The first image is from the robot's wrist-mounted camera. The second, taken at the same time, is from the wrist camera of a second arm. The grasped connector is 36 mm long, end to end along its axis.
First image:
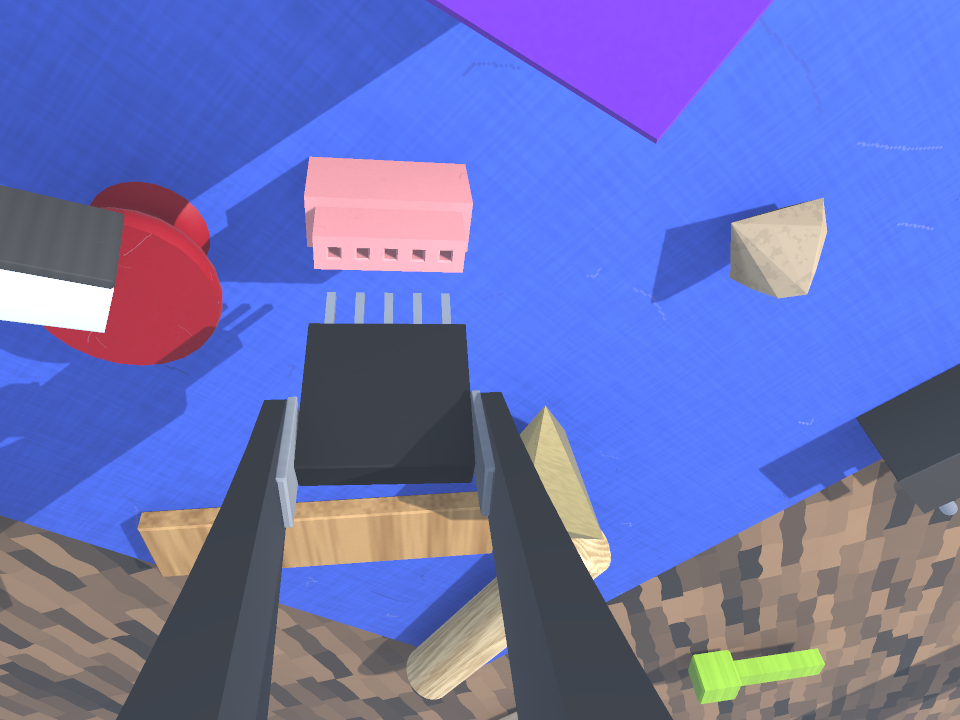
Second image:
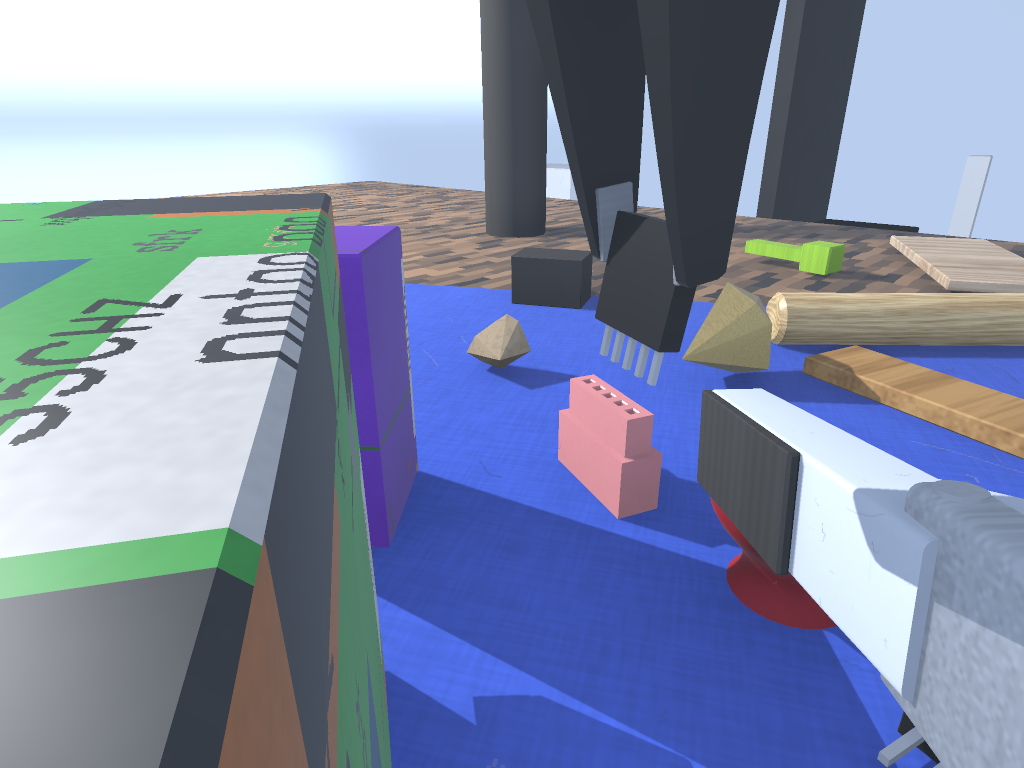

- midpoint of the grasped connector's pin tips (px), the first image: (388, 295)
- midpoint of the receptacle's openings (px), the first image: (390, 255)
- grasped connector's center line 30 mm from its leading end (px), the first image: (386, 440)
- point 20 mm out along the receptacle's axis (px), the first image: (392, 326)
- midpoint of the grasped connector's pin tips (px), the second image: (626, 368)
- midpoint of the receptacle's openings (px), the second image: (609, 395)
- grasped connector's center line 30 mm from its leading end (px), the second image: (654, 247)
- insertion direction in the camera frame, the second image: [0.01, 0.92, 0.39]
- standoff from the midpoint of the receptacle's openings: 6.5 mm
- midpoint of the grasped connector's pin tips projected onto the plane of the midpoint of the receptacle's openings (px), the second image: (624, 392)
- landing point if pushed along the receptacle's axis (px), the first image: (388, 273)
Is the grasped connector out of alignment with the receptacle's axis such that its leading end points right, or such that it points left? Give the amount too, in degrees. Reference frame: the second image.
left, 8.9 deg
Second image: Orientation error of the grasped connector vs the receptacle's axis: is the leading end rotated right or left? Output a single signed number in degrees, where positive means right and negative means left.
-8.9
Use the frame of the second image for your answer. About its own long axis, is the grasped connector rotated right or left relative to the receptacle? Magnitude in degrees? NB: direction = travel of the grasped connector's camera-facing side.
right, 2.3 deg
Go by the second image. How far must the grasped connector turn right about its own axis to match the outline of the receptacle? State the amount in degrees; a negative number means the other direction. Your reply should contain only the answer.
-2.3
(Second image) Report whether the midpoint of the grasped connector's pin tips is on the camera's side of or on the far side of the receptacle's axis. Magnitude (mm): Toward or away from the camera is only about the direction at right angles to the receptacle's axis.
far side, 2.2 mm
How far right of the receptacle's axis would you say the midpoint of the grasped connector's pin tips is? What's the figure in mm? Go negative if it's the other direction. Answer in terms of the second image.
3.7
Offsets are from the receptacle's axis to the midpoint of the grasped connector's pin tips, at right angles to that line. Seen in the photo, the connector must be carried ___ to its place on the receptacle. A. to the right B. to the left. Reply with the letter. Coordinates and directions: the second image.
B
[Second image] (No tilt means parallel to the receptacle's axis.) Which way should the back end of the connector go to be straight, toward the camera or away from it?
Toward the camera, by 4.2°.
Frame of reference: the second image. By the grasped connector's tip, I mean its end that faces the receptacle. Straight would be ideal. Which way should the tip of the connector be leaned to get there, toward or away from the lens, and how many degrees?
Away from the lens, 4.2°
